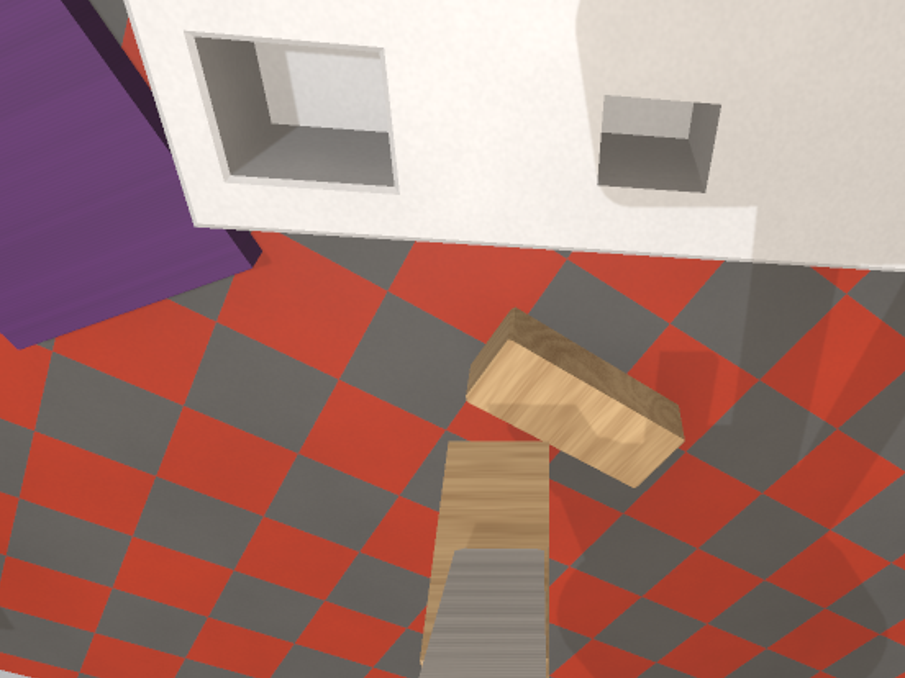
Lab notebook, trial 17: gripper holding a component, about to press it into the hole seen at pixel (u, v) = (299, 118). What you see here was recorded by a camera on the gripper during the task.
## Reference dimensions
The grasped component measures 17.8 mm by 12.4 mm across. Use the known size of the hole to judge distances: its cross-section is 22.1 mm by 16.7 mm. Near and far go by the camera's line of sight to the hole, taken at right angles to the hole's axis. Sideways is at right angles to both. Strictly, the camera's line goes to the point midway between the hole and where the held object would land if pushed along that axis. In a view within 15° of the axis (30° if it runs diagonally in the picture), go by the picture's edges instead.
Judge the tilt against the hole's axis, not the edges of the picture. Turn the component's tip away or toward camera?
away
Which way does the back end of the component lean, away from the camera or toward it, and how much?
Away from the camera, 3 degrees.
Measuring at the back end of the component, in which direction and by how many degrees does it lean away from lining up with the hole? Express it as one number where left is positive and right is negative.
-2°
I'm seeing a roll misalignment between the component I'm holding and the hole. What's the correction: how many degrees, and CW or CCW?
2° CW
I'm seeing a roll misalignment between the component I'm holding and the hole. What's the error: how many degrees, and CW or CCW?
2° CCW
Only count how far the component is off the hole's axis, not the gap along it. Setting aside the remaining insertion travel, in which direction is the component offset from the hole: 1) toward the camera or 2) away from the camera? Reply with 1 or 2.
2
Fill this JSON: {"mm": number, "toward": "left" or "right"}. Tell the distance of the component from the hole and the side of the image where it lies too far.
{"mm": 41.0, "toward": "right"}
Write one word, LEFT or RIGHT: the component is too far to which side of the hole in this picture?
RIGHT
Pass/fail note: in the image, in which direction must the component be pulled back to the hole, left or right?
Left
